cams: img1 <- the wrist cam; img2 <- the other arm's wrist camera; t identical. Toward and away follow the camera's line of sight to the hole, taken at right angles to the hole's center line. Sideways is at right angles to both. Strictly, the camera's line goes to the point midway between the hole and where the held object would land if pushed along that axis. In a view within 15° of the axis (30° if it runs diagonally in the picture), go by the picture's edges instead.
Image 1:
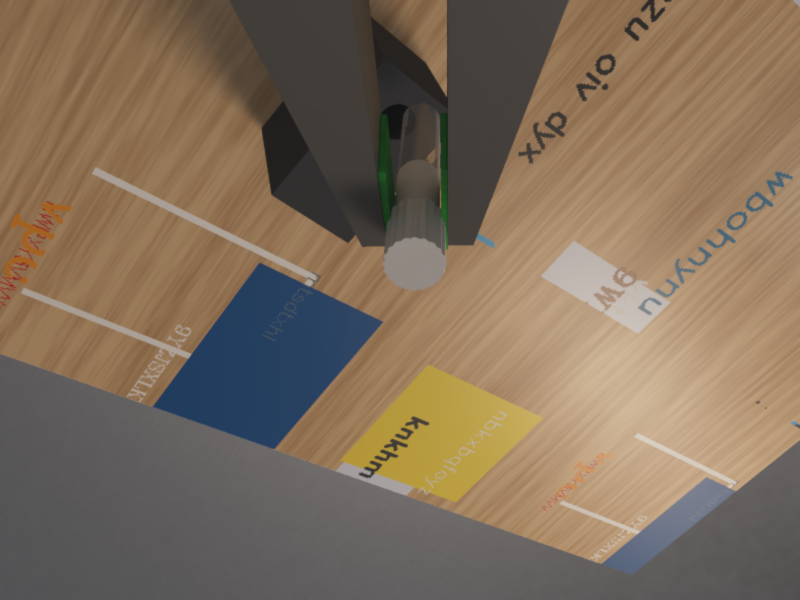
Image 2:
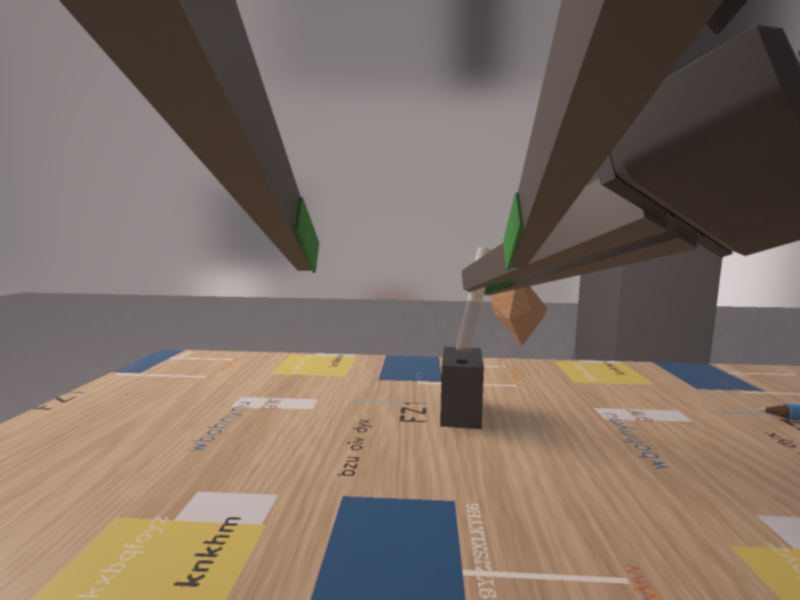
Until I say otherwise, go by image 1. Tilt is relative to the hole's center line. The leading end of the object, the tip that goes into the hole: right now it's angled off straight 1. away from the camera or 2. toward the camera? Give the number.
1
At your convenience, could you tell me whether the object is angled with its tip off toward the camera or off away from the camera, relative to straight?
Away
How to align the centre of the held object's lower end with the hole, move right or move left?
Left
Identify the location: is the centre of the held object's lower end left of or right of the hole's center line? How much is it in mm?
Right, 5.8 mm
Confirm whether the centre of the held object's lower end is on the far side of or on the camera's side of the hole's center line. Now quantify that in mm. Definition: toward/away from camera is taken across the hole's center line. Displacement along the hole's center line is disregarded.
Camera's side, 2.2 mm
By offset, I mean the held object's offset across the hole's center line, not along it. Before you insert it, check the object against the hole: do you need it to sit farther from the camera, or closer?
Farther
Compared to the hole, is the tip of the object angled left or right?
Right.
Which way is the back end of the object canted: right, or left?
It's canted left.
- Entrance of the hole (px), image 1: (396, 122)
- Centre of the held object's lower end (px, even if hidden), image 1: (421, 119)
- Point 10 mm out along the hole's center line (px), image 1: (404, 139)
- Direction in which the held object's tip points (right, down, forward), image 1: [0.04, -0.58, 0.81]
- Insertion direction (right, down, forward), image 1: [-0.20, -0.60, 0.78]
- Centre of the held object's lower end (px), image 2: (462, 350)
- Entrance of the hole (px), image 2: (462, 361)
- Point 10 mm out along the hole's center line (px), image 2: (463, 346)
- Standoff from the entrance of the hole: 8.8 mm
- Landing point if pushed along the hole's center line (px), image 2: (462, 364)
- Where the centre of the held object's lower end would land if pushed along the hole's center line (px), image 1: (413, 104)
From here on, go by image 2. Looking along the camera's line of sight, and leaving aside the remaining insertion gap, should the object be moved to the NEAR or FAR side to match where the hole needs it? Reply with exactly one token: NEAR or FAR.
FAR
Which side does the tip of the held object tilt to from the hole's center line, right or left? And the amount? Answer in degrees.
Left, 11°
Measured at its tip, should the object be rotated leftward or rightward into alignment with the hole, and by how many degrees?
Rightward, 11°
